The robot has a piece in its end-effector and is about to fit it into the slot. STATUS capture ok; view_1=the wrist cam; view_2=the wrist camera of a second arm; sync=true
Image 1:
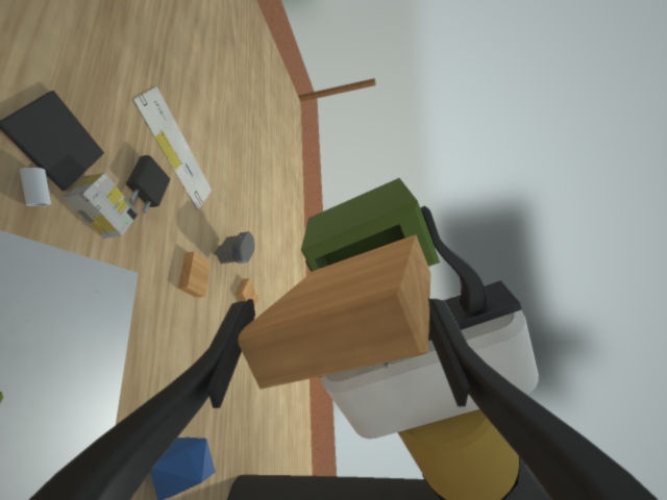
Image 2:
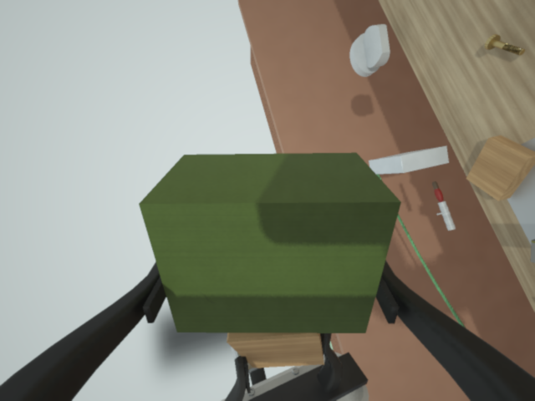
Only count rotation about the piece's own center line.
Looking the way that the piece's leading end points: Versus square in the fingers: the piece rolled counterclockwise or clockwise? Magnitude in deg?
Counterclockwise, 22.7°
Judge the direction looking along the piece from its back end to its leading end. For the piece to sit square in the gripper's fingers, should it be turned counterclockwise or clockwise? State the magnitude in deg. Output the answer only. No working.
Clockwise, 22.7°
